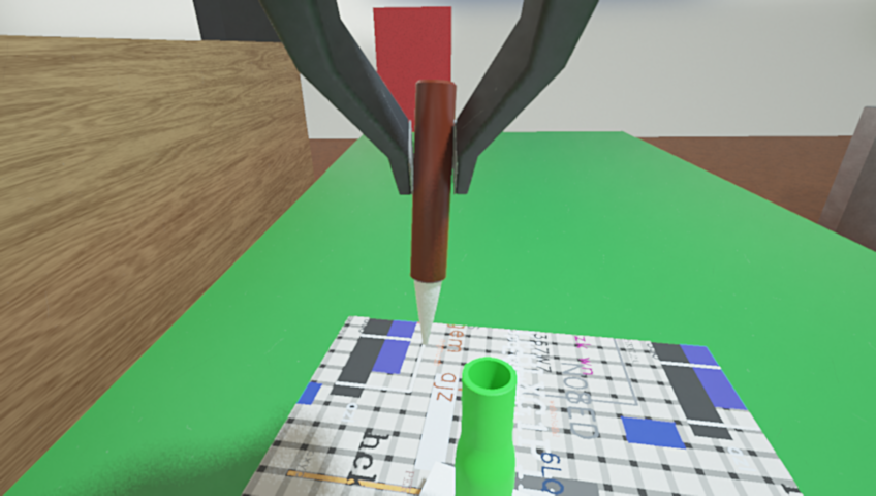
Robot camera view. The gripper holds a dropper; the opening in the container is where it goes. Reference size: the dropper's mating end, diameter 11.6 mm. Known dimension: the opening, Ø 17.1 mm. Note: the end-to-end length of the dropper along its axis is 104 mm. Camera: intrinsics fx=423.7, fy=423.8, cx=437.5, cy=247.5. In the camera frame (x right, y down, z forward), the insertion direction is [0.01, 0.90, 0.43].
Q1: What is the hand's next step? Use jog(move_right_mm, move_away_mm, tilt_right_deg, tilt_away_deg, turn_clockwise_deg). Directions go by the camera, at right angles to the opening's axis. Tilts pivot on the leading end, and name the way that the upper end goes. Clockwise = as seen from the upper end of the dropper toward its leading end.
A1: jog(26.4, -13.7, -3, -10, 0)
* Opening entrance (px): x=489, y=374
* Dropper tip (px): x=425, y=344
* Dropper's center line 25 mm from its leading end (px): x=427, y=288
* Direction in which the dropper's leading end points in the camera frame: [-0.05, 0.96, 0.26]
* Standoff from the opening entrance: 3.3 mm
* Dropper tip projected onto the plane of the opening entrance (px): x=425, y=350
